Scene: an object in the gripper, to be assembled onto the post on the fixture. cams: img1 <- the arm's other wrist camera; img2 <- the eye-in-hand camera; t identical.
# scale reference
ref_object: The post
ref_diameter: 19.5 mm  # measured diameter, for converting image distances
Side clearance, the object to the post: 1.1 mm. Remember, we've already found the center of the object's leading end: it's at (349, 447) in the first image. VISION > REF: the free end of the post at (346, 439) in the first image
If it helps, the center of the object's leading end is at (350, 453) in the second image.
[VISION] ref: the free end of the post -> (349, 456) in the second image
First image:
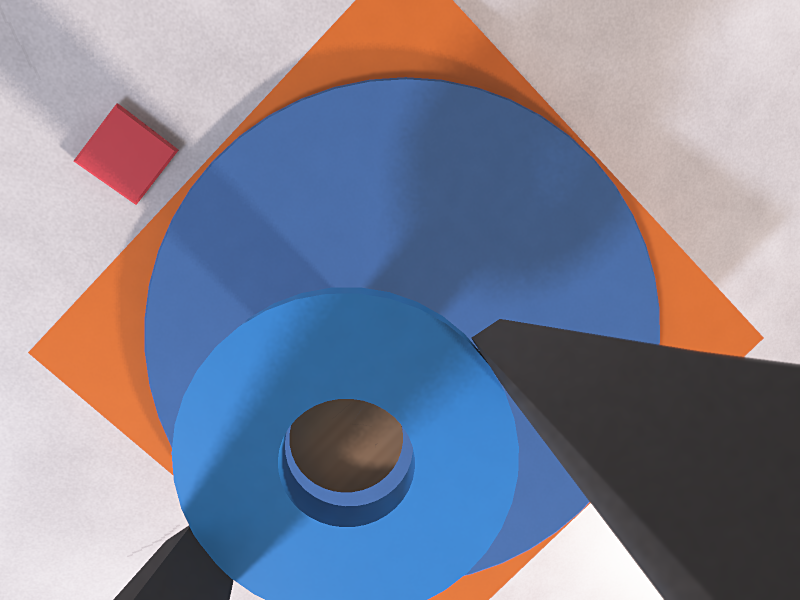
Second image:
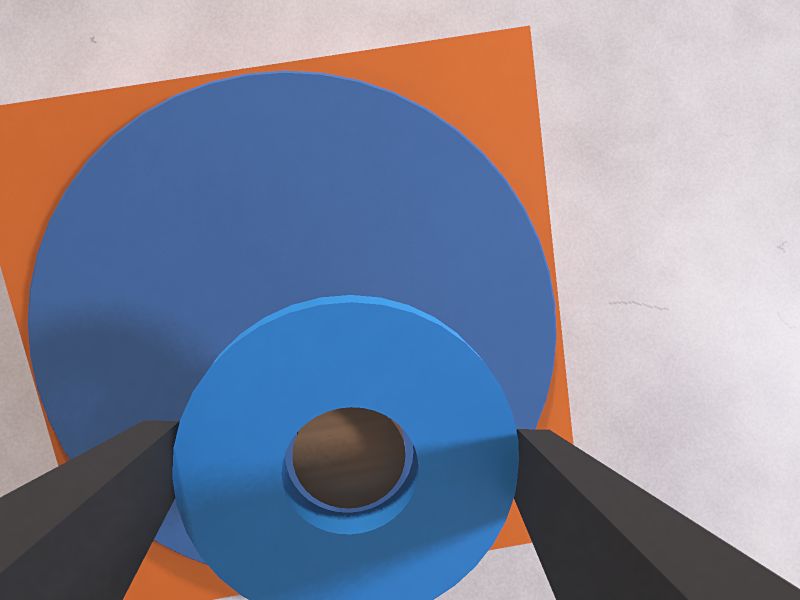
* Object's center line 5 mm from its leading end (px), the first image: (347, 459)
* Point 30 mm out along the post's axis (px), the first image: (337, 529)
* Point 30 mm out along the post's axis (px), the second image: (344, 561)
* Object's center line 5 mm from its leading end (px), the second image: (350, 467)
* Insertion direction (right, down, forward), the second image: [-0.06, -0.19, 0.98]
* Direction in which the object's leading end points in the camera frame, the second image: [-0.10, -0.19, 0.98]
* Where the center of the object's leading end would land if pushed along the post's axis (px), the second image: (350, 450)
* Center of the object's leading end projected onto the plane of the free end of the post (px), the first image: (349, 444)
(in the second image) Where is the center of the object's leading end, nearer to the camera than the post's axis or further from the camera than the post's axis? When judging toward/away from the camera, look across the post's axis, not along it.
Nearer
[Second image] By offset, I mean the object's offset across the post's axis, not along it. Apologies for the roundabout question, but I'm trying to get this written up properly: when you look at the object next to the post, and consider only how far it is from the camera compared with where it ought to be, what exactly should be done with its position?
Move it farther from the camera
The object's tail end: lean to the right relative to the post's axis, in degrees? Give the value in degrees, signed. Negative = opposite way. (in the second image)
2
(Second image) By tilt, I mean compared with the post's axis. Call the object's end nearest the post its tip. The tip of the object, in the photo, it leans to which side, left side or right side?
left
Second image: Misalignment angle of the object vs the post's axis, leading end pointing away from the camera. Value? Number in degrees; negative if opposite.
0
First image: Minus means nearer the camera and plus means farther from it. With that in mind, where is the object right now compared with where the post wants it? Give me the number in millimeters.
+1 mm
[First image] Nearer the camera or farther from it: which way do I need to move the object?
Nearer the camera.
